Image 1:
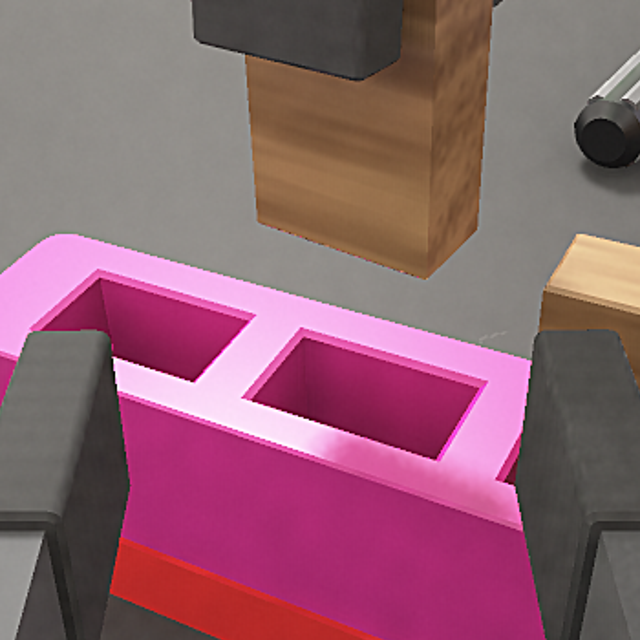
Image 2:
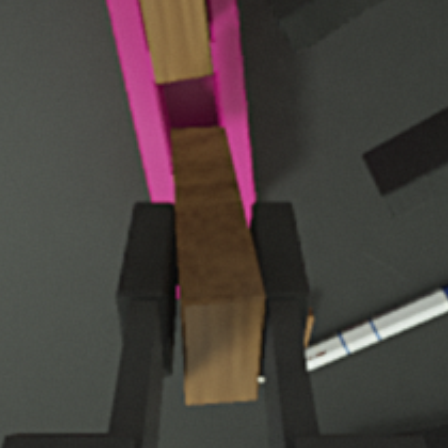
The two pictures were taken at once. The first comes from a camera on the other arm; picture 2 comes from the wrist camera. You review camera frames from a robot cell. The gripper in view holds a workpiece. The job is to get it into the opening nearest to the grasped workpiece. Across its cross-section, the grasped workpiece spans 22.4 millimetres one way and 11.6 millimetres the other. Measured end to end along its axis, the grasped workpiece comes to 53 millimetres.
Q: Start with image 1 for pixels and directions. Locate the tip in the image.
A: (366, 229)

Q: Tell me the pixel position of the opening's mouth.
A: (365, 389)

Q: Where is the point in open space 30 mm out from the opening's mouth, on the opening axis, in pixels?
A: (363, 184)

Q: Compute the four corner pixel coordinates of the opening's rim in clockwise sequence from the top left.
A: (303, 331), (480, 383), (435, 455), (249, 396)

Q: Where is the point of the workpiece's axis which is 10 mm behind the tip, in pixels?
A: (365, 151)

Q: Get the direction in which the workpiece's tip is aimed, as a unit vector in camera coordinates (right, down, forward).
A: [0.03, 0.77, 0.63]

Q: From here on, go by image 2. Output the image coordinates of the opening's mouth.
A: (193, 125)

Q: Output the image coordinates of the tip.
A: (198, 172)

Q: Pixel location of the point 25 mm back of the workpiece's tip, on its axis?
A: (207, 241)

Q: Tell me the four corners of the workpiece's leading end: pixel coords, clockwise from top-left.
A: (172, 130), (222, 127), (222, 211), (176, 213)

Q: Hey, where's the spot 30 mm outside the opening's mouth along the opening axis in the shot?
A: (201, 187)

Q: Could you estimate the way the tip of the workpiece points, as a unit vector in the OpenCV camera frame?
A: [-0.08, -0.58, 0.81]

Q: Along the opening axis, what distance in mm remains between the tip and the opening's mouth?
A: 24.0 mm

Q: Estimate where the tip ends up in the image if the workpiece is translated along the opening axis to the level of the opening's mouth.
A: (192, 125)

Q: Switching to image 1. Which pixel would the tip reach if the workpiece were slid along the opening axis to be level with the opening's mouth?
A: (366, 388)

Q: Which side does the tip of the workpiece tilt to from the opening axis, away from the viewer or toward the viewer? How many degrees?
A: 0°

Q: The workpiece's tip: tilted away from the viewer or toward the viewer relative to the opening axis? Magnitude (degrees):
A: 0°

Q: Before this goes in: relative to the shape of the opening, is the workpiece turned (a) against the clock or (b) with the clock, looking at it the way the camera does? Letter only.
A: b

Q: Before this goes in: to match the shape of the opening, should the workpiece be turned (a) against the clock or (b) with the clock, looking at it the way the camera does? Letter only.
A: a
